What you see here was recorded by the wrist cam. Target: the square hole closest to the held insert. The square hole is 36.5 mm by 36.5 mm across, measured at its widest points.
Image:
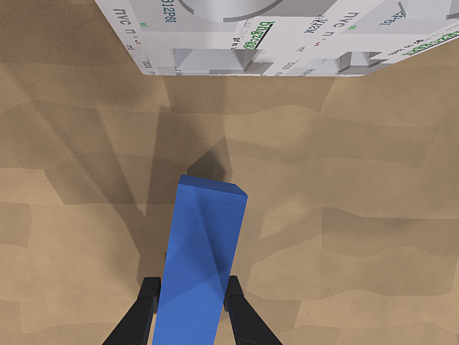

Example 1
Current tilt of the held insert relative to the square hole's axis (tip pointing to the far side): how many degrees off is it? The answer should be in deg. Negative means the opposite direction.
1
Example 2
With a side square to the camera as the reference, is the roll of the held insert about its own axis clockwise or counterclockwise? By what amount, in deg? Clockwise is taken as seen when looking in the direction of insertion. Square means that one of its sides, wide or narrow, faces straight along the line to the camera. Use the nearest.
clockwise, 6 degrees
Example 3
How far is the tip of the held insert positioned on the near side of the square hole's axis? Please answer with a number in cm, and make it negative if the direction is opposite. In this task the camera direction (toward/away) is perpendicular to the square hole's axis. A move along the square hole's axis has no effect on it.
-0.21
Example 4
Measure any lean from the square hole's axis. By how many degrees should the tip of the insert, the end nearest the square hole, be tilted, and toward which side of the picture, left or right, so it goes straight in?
11° to the left
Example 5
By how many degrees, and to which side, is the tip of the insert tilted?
11° to the right
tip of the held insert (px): x=211, y=182
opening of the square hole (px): x=212, y=62
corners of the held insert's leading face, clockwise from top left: x=182, y=174, x=235, y=184, x=245, y=193, x=181, y=181
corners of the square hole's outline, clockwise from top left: x=172, y=49, x=260, y=50, x=243, y=72, x=176, y=72
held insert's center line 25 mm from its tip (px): x=202, y=226
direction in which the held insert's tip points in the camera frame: [0.18, -0.95, -0.26]
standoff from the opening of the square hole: 5.76 cm
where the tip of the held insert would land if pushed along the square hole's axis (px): x=212, y=63
